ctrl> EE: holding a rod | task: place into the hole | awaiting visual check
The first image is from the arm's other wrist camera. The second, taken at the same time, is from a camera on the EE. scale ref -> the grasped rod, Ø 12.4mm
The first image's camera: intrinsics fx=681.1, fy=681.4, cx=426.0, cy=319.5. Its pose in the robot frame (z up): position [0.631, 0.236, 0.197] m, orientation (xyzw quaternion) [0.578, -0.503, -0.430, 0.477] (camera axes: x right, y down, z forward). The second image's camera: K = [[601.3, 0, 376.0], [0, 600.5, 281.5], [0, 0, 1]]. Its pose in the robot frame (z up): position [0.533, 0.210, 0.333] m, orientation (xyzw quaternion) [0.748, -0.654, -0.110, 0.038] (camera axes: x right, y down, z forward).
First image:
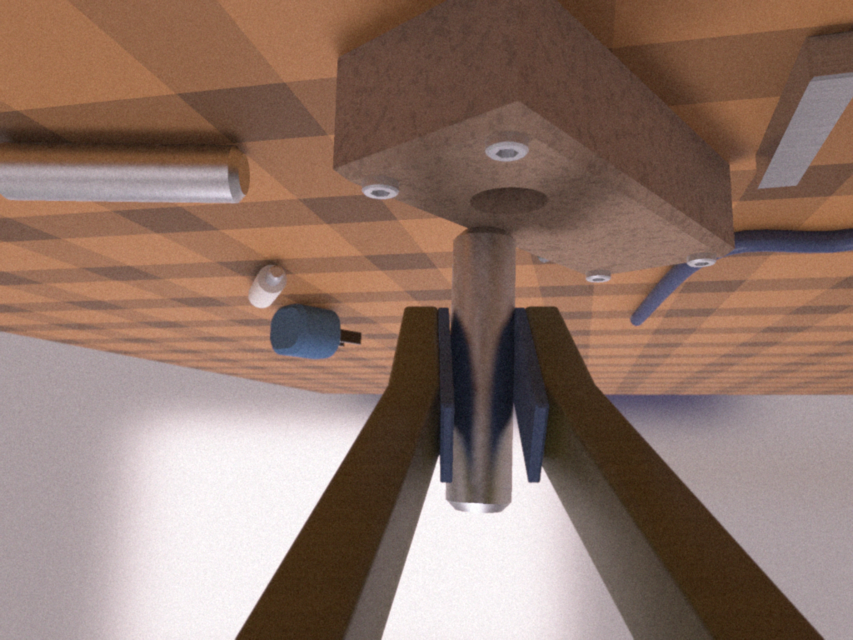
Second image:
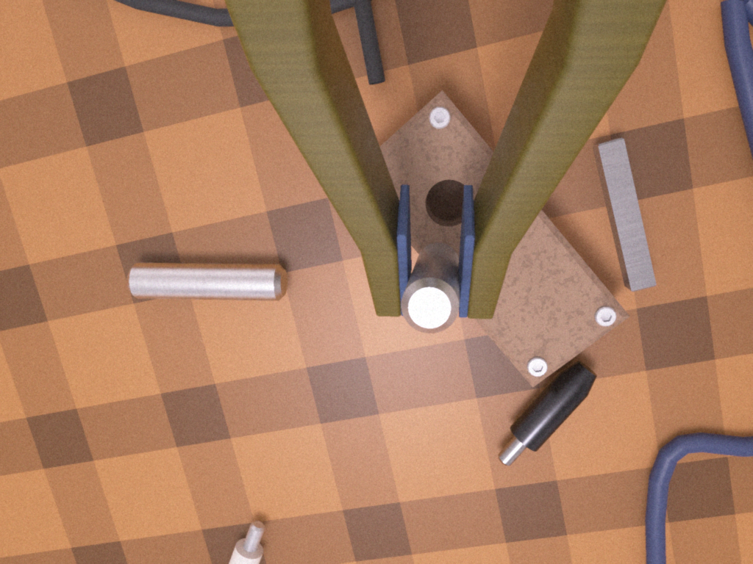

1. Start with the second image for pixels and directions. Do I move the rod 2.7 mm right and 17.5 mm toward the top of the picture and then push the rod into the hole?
Yes. It's already straight, so go ahead.
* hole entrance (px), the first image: [508, 201]
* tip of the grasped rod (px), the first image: [484, 233]
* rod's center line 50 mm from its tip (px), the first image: [478, 491]
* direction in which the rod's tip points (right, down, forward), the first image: [0.04, -0.99, 0.16]
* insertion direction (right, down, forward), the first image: [0.02, -0.98, 0.17]
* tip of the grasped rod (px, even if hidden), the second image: [438, 262]
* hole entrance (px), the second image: [448, 203]
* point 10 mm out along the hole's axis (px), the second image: [448, 205]
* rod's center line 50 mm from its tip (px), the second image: [430, 304]
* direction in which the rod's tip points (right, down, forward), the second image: [0.13, -0.21, 0.97]
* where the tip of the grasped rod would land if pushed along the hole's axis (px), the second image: [438, 262]
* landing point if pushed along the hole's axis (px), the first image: [484, 231]
